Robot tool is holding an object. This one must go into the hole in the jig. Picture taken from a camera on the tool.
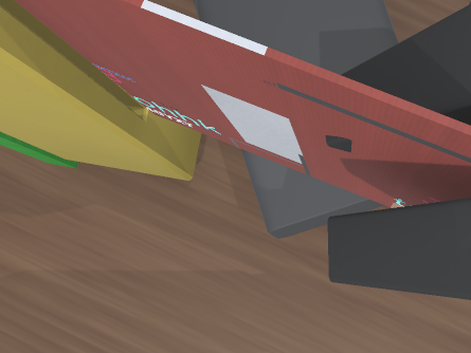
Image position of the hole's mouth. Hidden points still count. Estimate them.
(70, 50)
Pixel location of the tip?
(81, 51)
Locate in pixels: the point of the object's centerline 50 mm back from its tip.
(371, 165)
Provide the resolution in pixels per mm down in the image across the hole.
6.7
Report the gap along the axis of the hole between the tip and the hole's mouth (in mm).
1.6 mm
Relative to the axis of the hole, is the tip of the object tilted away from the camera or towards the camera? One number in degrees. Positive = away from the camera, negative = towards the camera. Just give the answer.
+5
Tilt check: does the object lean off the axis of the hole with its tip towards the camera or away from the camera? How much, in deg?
Away, 5°
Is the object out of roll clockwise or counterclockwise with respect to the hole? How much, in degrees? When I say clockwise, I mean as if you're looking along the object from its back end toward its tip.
Counterclockwise, 1°
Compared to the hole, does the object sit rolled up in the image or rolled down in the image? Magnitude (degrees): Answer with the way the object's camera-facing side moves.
Down, 1°
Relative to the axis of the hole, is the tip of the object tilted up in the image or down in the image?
Up
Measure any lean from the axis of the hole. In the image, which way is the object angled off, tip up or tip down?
Tip up
